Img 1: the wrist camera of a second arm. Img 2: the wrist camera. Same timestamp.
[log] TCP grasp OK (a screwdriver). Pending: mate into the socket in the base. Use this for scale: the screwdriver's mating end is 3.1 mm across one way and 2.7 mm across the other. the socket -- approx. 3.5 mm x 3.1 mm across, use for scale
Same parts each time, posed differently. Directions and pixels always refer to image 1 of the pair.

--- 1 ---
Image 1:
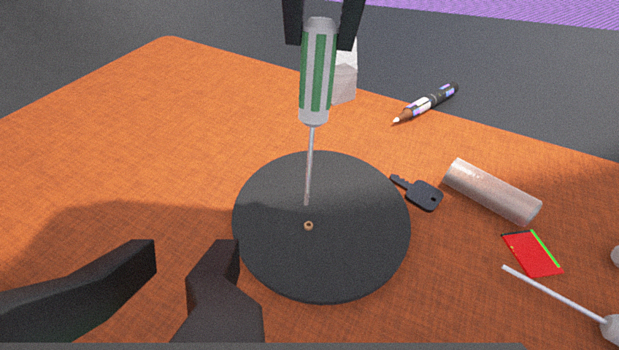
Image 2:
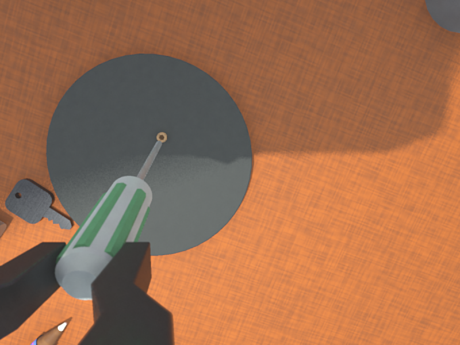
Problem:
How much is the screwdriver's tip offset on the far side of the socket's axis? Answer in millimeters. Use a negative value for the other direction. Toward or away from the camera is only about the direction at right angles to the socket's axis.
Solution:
1.7
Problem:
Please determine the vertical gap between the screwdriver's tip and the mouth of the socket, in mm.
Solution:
20.6

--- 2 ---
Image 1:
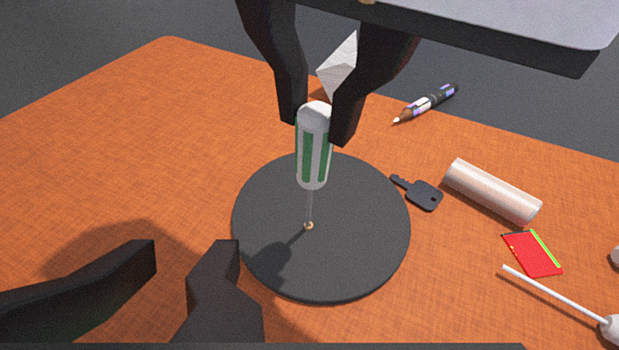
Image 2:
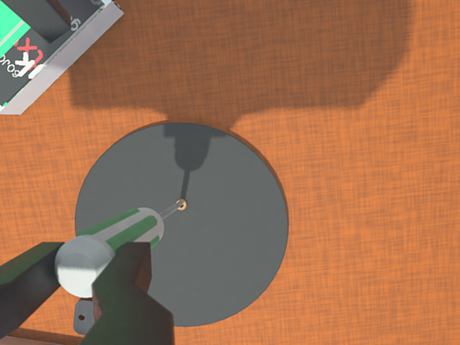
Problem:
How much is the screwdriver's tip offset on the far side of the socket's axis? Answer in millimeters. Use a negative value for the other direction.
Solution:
-1.2
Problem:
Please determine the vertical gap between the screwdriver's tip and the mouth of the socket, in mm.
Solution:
1.9
